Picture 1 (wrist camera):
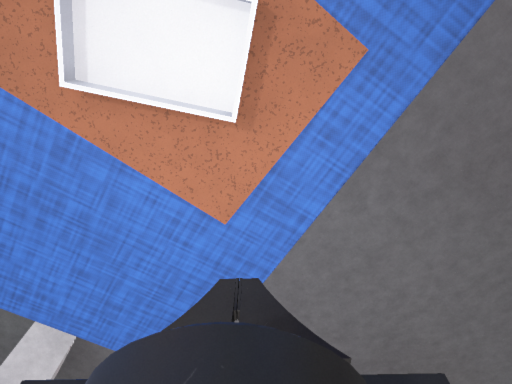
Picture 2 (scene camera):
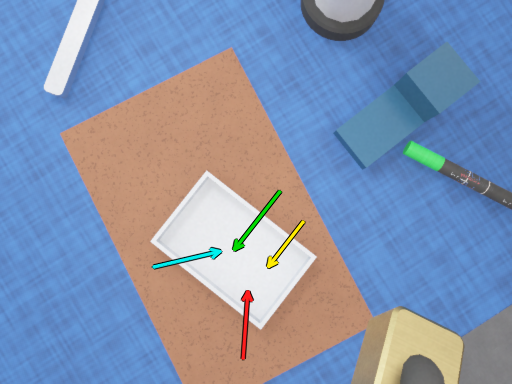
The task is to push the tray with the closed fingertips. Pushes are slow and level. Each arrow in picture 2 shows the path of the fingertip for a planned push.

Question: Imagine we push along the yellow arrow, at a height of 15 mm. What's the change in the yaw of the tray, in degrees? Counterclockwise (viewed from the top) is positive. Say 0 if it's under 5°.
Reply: -21
